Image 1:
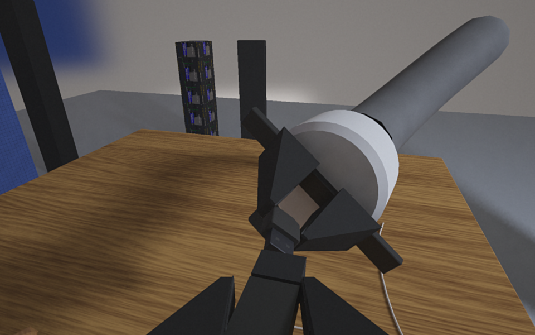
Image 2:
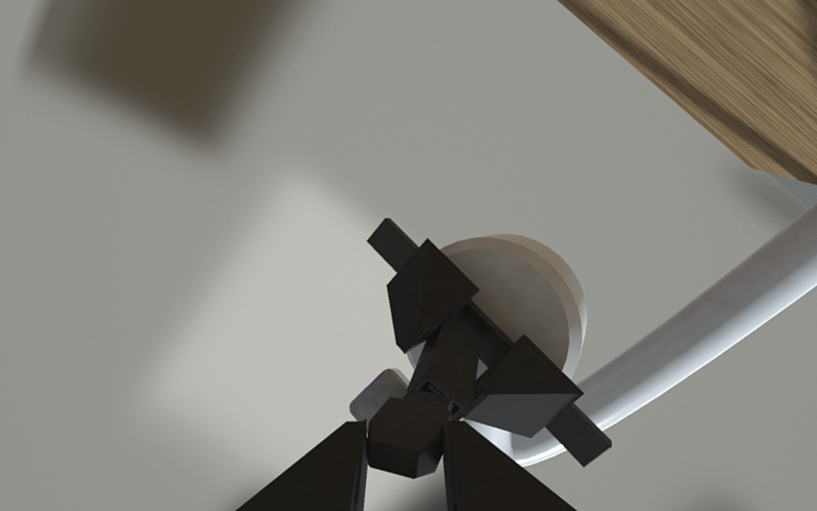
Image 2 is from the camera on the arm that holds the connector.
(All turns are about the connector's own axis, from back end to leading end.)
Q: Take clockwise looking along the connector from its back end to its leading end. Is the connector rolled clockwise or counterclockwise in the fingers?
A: clockwise
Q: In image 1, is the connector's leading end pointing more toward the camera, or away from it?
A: toward
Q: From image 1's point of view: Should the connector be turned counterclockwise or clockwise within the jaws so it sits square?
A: clockwise
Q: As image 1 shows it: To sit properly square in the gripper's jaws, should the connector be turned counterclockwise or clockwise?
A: clockwise
